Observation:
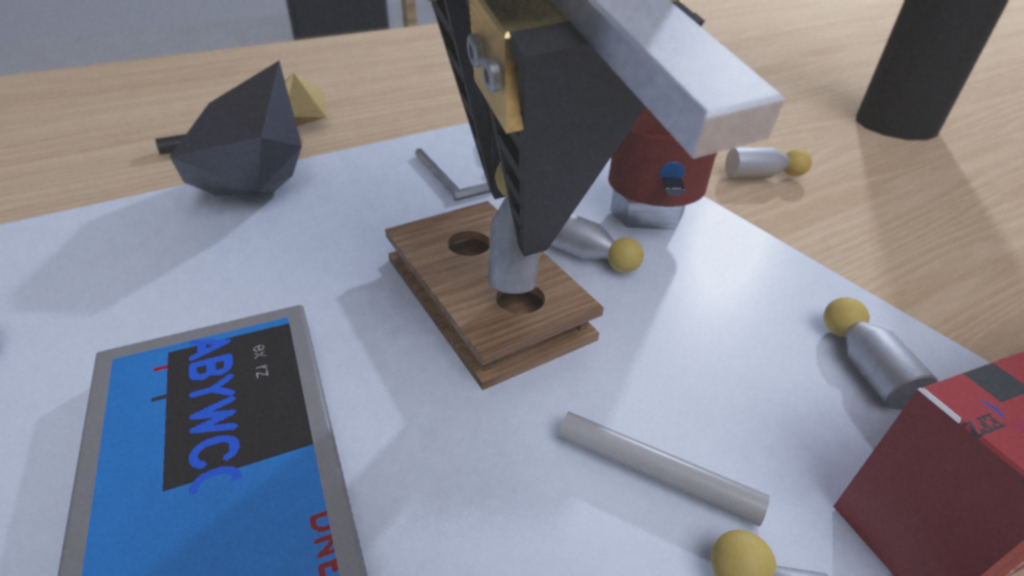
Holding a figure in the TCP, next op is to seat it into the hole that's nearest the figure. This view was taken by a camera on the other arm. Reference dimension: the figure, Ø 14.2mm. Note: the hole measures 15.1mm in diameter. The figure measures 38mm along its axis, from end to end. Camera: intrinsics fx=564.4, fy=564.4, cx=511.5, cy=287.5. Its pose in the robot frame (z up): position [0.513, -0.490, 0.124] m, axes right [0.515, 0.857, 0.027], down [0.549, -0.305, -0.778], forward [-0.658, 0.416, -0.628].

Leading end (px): [512, 283]
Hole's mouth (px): [520, 297]
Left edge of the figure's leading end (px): [489, 282]
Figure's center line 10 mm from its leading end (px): [514, 251]
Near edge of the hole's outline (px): [519, 314]
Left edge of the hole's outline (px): [495, 296]
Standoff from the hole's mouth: 7.8 mm
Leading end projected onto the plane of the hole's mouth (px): [511, 304]
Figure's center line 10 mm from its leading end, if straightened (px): [513, 255]

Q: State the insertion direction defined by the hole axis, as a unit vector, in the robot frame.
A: [0.00, 0.00, -1.00]

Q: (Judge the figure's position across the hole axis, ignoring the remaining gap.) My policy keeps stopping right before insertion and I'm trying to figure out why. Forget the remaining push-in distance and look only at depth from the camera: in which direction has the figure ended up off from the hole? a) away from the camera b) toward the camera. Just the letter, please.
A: b

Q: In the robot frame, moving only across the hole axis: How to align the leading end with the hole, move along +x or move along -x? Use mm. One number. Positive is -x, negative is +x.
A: 1.3

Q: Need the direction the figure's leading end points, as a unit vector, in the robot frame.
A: [0.18, -0.15, -0.97]

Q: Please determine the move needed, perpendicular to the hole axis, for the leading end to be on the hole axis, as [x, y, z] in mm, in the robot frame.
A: [-1.3, 4.0, 0.0]

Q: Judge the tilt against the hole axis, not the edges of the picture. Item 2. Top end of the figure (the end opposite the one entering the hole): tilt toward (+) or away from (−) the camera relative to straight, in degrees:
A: -13°

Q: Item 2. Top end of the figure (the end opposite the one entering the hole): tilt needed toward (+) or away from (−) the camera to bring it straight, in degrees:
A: 13°
